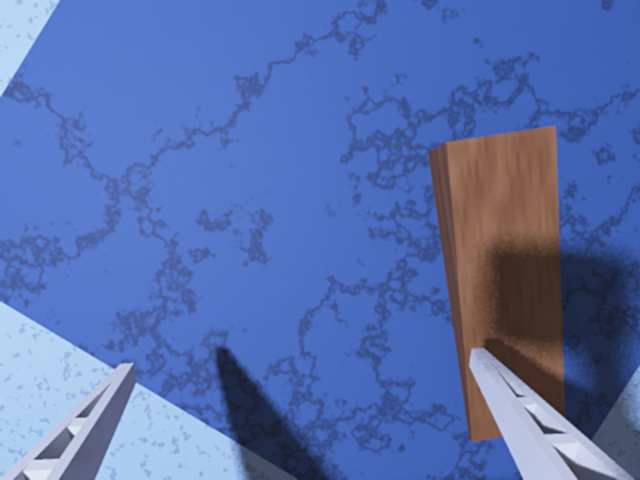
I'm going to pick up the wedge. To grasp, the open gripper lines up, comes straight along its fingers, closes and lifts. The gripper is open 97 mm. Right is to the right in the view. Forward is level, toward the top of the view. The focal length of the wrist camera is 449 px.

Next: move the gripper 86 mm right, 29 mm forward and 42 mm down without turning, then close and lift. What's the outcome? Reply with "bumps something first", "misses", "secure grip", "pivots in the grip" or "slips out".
secure grip

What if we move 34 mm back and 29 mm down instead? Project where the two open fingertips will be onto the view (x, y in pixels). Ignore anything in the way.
(168, 438) and (439, 425)

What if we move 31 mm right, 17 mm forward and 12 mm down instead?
(249, 303) and (553, 291)
